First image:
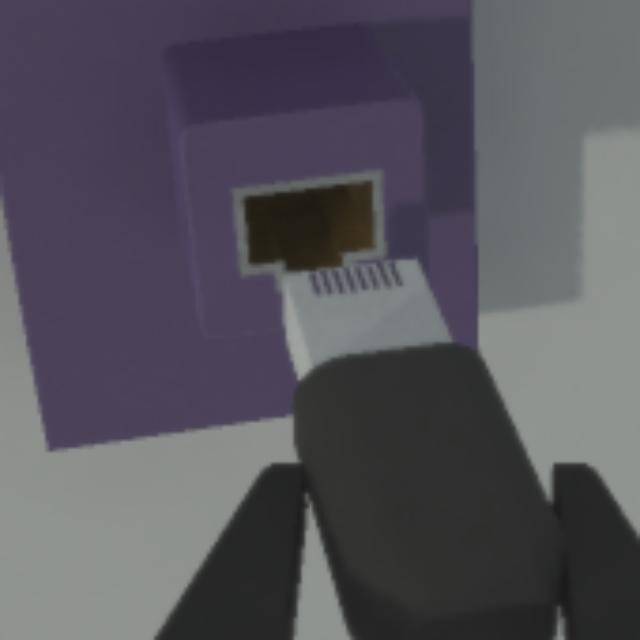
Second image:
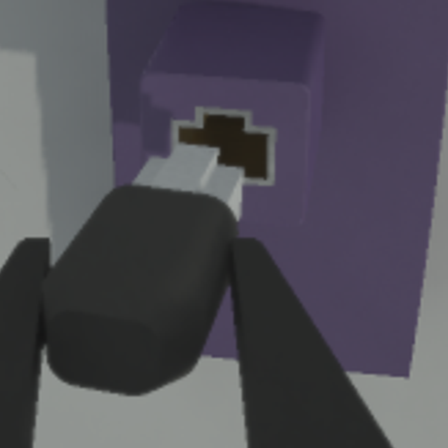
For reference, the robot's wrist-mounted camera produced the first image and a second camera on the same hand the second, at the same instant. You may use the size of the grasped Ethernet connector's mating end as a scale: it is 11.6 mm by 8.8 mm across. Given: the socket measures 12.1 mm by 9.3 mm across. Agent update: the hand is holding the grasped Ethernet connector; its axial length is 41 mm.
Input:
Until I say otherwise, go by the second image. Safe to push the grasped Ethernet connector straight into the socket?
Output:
No. Swing the grasped Ethernet connector's tail end 3 deg to the right and 8 deg further from the camera, pivoting on its leading end. Shift the grasped Ethernet connector 1.8 mm to the right and 1.3 mm further from the camera. Then push it straight in.
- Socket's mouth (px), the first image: (310, 223)
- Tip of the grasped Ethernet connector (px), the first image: (349, 295)
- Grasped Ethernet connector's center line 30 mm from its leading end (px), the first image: (437, 536)
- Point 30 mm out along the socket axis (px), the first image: (374, 382)
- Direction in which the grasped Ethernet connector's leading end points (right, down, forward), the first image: [-0.25, -0.60, 0.76]
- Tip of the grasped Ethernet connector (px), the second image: (196, 186)
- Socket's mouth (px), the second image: (223, 153)
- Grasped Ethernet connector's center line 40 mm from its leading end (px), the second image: (105, 348)
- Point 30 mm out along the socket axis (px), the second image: (177, 283)
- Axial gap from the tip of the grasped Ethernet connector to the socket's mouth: 12.1 mm
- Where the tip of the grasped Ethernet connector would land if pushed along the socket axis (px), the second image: (212, 140)
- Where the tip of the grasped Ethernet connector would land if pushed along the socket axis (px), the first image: (326, 238)
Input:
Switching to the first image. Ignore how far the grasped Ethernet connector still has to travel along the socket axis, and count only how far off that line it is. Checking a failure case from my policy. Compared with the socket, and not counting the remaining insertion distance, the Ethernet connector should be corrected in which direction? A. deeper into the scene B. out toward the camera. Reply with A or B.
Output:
B
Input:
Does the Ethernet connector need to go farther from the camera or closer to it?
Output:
Closer to the camera, by 2.1 mm.
